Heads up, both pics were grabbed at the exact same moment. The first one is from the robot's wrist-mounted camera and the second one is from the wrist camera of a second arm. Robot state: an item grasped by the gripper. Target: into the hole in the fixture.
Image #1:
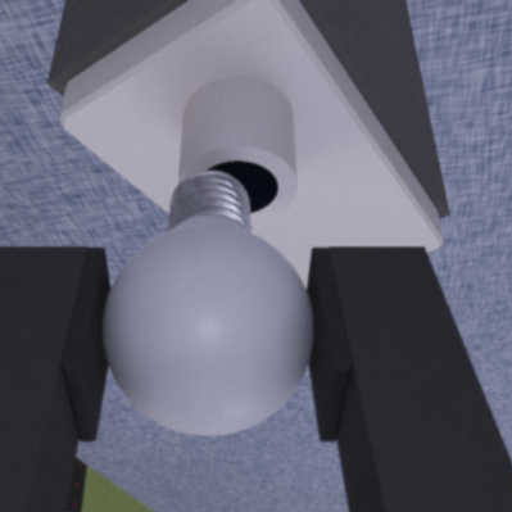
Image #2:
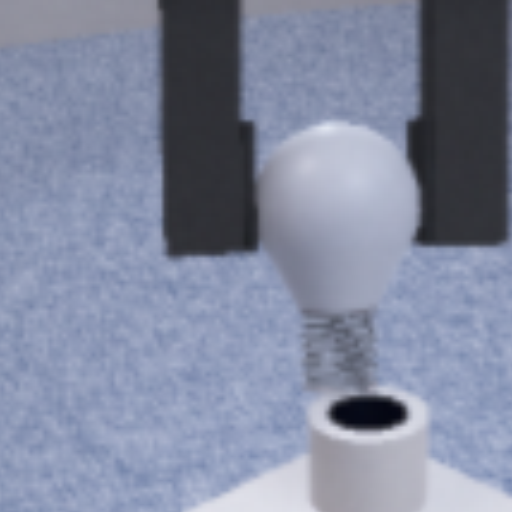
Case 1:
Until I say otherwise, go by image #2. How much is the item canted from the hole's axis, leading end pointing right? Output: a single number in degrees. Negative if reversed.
1
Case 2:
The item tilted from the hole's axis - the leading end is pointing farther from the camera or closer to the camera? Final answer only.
Closer
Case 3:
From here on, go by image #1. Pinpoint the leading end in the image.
[209, 203]
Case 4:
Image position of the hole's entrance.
[237, 189]
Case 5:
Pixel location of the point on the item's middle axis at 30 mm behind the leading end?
[208, 350]
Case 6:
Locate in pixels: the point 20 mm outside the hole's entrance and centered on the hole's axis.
[236, 302]
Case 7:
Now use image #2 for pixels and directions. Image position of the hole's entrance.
[368, 412]
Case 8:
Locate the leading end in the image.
[339, 387]
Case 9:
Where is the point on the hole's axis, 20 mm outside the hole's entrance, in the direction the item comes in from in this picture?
[369, 288]
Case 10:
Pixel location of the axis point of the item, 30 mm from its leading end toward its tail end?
[335, 183]
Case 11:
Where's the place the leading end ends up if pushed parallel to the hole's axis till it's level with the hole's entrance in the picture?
[340, 411]
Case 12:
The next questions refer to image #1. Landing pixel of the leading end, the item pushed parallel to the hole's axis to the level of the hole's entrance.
[210, 183]
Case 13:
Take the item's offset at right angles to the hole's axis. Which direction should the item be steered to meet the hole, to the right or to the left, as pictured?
It should be steered to the right.
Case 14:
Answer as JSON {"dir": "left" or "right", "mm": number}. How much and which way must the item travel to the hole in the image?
{"dir": "right", "mm": 4.1}
